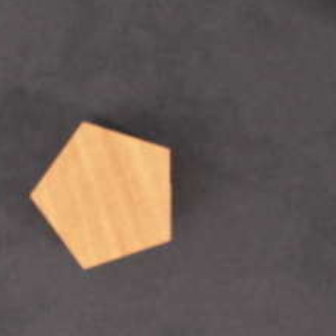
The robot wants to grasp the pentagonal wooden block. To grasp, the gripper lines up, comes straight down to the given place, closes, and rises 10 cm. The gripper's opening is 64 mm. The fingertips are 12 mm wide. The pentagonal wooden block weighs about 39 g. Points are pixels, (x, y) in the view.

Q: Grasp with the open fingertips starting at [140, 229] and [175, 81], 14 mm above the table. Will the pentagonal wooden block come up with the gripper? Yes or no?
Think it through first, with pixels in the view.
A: Way in: a finger hits the pentagonal wooden block at [156, 239].
Answer: No
